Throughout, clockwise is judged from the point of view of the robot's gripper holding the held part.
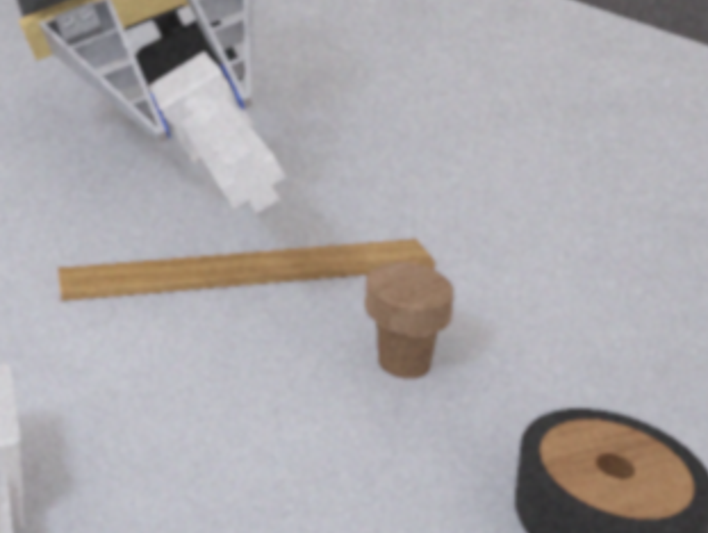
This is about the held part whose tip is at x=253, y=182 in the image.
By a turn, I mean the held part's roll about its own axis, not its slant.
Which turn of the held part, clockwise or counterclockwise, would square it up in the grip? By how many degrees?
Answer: counterclockwise, 10 degrees
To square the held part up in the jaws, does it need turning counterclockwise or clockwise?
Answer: counterclockwise
